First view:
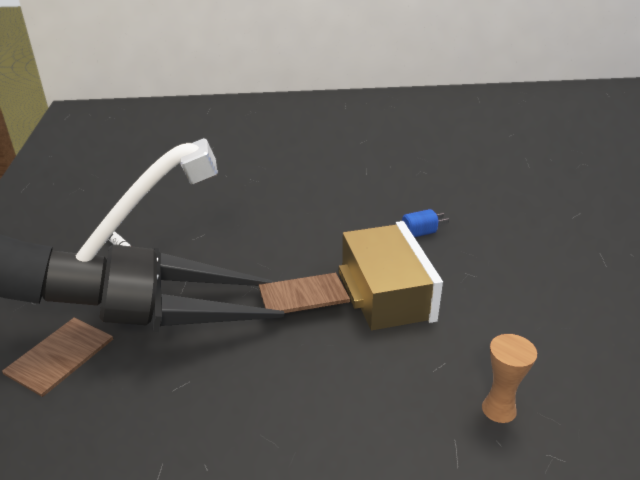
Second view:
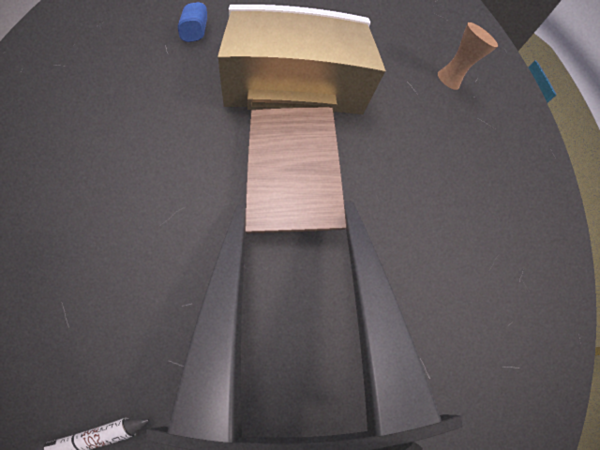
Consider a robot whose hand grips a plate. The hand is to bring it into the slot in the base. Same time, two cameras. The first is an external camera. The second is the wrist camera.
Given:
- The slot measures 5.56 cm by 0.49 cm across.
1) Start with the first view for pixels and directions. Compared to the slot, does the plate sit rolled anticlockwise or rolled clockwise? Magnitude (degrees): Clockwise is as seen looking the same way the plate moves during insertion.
7.7° anticlockwise
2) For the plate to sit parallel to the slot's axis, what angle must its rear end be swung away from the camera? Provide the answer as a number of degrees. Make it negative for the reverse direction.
0.0
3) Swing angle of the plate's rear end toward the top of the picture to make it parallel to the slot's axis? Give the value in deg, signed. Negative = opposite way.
0.0
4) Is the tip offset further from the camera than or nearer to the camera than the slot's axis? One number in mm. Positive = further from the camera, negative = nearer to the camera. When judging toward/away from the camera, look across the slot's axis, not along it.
0.0
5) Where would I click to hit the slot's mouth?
x=346, y=286
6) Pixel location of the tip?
x=342, y=286
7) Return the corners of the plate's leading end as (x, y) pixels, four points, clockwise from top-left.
x=335, y=272, x=349, y=298, x=349, y=302, x=336, y=275
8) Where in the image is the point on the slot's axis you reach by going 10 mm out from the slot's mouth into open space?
x=337, y=288
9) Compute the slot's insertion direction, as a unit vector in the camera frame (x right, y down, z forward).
[0.97, -0.14, 0.19]
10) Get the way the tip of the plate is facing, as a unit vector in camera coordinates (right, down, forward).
[0.97, -0.14, 0.19]
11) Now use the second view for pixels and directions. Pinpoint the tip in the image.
x=292, y=109
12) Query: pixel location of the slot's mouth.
x=292, y=105
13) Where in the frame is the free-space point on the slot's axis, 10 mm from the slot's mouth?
x=292, y=116
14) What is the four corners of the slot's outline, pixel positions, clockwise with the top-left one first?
x=251, y=102, x=332, y=106, x=330, y=111, x=251, y=106
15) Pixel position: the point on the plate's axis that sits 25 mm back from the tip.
x=292, y=138
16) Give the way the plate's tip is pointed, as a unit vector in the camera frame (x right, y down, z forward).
[-0.04, -0.95, 0.30]
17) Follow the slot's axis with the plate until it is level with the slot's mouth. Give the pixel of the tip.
x=291, y=105
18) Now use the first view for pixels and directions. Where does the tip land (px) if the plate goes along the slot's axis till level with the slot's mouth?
x=346, y=286
